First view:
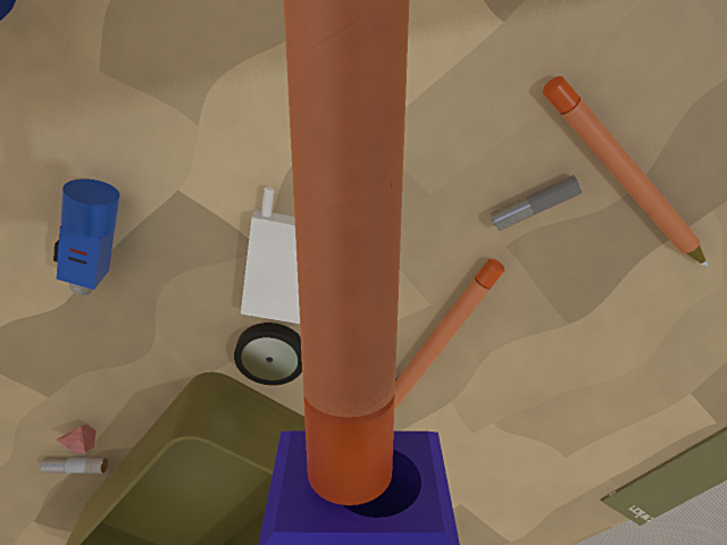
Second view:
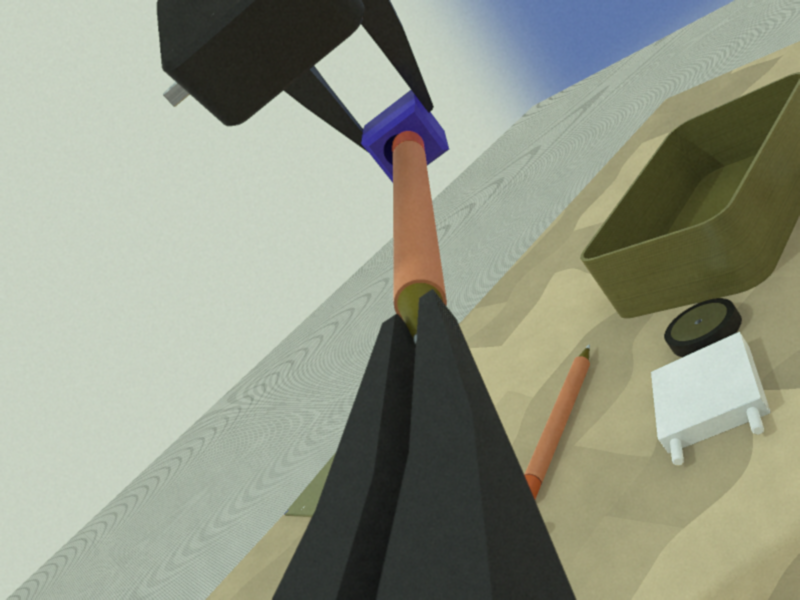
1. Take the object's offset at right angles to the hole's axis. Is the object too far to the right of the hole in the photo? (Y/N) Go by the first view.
N
